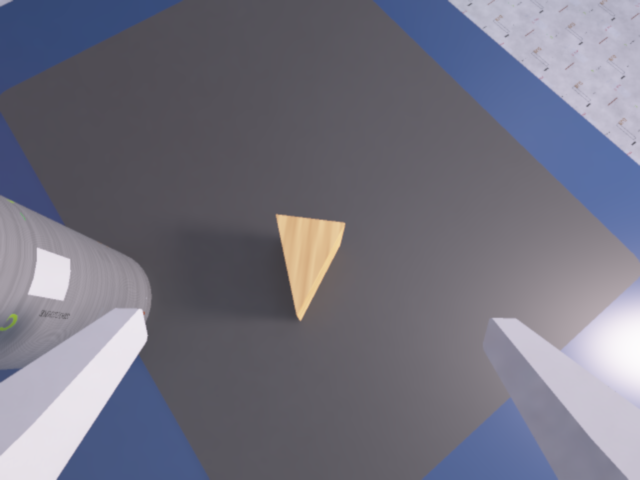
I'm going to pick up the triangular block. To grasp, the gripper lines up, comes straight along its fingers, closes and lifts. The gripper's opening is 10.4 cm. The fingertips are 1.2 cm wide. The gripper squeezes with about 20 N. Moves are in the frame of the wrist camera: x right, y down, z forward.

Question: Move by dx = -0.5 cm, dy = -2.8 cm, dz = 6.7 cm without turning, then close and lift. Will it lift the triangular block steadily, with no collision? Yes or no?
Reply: No

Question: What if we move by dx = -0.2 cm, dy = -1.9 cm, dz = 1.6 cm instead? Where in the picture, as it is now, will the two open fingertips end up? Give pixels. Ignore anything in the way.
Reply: (162, 257) and (459, 265)

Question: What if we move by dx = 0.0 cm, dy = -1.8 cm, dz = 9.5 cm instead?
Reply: (227, 251) and (407, 256)

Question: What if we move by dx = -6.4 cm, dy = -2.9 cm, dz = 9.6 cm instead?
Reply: (117, 233) and (297, 238)

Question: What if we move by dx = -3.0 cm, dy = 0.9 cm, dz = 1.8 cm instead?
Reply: (84, 336) and (377, 344)

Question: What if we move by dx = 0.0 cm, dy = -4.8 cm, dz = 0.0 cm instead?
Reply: (144, 163) and (486, 172)

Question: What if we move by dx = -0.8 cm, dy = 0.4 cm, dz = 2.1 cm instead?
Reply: (151, 320) and (436, 327)
